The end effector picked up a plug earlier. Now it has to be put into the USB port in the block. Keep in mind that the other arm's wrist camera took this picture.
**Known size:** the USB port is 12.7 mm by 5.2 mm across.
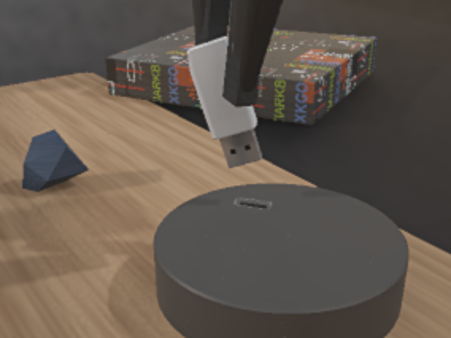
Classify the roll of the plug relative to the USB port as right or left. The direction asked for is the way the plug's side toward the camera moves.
Right
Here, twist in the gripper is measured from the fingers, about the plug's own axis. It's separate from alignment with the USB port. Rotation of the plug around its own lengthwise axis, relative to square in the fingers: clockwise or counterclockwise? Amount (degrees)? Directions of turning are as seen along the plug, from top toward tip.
Clockwise, 29°
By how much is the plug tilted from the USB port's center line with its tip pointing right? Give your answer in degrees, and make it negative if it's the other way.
18
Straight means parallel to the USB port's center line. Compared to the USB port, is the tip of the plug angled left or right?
Right.
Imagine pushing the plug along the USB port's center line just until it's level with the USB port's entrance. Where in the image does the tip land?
(245, 201)
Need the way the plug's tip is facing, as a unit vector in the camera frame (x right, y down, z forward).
[0.32, 0.89, 0.34]
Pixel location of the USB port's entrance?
(252, 203)
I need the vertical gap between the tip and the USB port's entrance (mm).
15.2 mm
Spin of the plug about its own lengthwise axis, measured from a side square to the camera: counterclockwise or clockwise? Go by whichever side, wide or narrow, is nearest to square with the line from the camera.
Clockwise
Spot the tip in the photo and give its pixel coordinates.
(245, 162)
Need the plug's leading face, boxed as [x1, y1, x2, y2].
[228, 155, 262, 169]
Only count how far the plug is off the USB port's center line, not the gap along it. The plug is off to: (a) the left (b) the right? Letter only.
a
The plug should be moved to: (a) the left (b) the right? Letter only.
b
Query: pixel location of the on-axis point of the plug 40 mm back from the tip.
(209, 51)
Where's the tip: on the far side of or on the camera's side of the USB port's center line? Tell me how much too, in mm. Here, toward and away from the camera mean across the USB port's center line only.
Far side, 1.6 mm
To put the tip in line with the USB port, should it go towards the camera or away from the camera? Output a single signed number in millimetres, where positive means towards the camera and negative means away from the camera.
1.6
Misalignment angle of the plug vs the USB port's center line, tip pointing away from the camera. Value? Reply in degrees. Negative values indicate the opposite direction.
-5
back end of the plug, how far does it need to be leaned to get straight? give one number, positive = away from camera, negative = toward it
-5°
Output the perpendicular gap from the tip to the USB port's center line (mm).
3.2 mm
